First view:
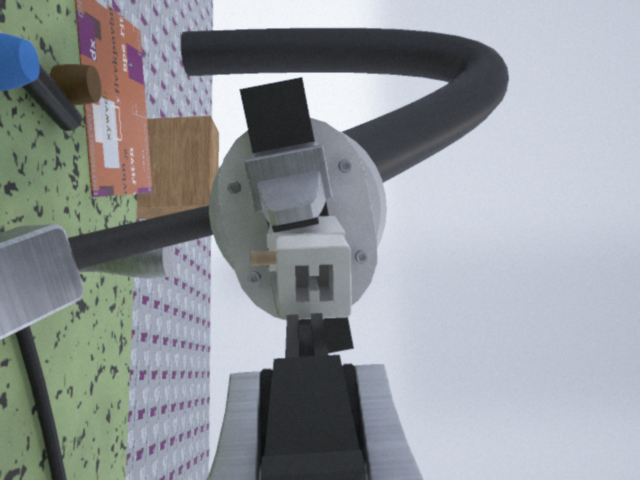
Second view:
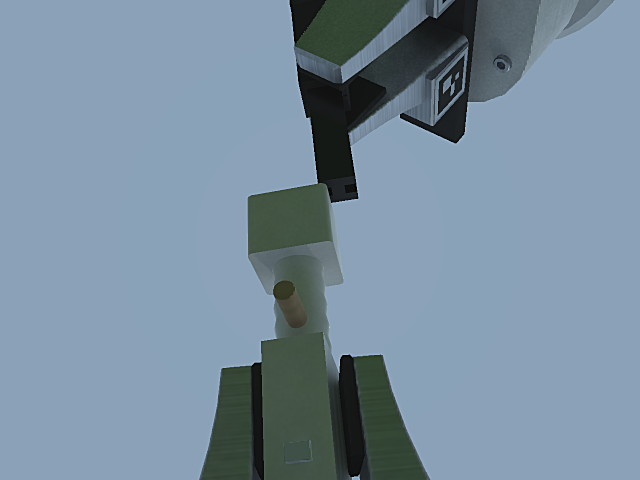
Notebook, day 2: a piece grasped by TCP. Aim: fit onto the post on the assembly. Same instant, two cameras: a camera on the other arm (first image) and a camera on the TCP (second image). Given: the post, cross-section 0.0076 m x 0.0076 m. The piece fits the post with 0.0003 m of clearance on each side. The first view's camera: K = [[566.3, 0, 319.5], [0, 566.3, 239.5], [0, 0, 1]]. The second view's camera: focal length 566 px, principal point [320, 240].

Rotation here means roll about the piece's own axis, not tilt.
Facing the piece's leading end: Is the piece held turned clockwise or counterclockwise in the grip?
clockwise
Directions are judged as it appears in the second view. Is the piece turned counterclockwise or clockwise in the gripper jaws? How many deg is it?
10° counterclockwise
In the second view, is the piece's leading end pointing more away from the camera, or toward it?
away
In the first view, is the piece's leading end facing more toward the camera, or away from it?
toward
